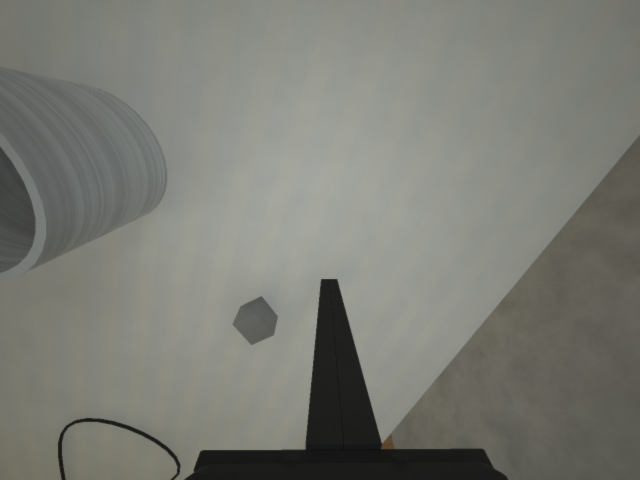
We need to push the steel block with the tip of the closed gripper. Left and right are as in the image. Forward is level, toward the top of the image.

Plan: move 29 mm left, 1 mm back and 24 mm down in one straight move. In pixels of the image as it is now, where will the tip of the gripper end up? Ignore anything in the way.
(293, 269)

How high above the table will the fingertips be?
-15 mm

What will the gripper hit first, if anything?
The table

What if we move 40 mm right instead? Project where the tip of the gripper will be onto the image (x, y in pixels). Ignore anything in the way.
(380, 284)
